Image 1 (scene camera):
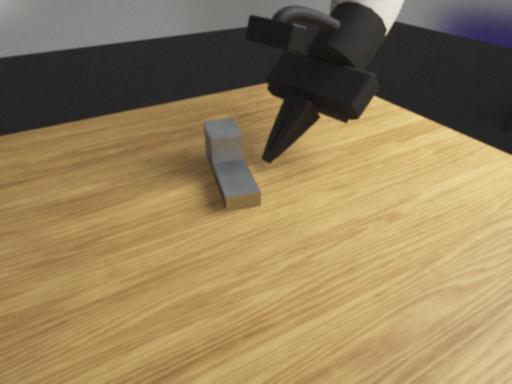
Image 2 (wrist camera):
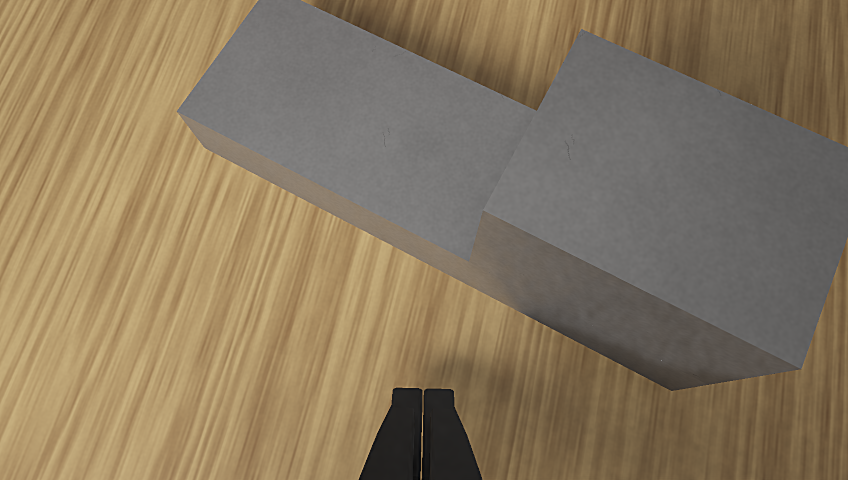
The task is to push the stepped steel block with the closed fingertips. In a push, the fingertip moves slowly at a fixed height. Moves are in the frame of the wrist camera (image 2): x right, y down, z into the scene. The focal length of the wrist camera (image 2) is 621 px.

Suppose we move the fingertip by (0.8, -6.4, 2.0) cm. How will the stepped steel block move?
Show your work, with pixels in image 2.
The push goes from (423, 401) to (461, 86).
In image 2, it goes mostly up.
The center of mass is at (529, 194). Projected to the push's height, it's at (521, 211).
The push's line passes left of the center of mass.
Pushing up, left of the center of mass, turns it clockwise.
Answer: It slides, and turns clockwise by about 40° (seen from above).

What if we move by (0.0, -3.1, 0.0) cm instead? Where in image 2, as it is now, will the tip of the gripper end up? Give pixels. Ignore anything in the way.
(423, 237)
